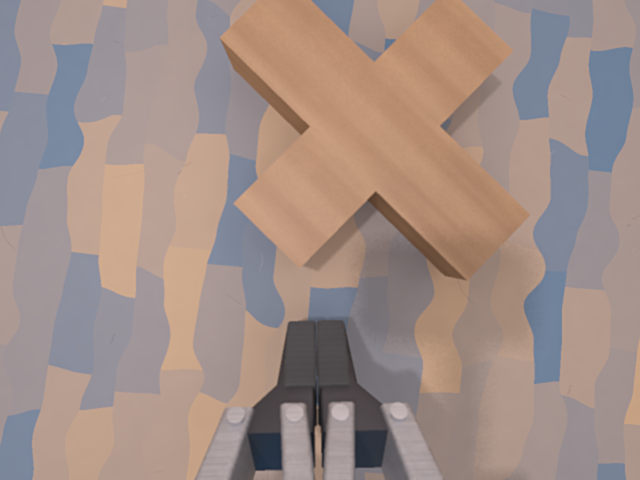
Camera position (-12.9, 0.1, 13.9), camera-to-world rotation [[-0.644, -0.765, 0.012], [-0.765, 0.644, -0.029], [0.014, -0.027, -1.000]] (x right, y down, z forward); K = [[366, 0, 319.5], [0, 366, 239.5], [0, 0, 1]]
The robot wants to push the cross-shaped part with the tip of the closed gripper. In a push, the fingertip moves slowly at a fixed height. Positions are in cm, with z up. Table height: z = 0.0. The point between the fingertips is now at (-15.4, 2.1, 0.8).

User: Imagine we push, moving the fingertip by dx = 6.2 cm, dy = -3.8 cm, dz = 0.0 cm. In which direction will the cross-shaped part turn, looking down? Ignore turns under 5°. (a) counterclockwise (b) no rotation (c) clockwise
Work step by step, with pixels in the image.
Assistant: The push goes from (316, 342) to (286, 140).
In the image, it goes mostly up.
The center of mass is at (370, 136).
The push's line passes left of the center of mass.
Pushing up, left of the center of mass, turns it clockwise.
Answer: c
